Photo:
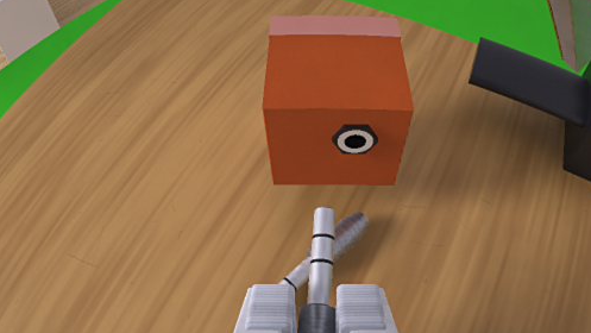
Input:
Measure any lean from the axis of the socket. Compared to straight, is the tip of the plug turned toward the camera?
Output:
Yes
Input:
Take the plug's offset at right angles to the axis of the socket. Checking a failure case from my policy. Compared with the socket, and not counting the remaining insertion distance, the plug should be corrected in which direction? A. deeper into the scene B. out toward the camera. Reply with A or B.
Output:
B
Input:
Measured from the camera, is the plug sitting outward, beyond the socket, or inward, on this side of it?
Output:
Outward
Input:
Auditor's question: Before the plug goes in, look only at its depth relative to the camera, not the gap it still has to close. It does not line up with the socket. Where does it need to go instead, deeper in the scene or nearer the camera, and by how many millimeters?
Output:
Nearer the camera, 5 mm
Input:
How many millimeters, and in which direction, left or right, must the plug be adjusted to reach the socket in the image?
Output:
10 mm, right
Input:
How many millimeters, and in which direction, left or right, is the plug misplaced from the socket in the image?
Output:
10 mm, left
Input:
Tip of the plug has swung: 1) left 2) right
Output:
2
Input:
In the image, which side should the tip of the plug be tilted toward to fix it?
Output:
Left
